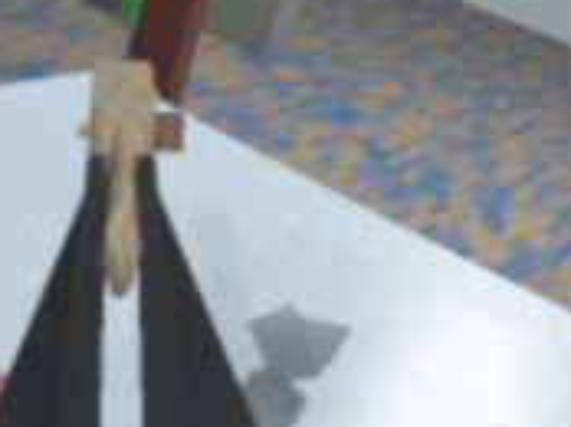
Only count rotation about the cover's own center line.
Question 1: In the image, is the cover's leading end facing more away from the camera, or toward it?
Away
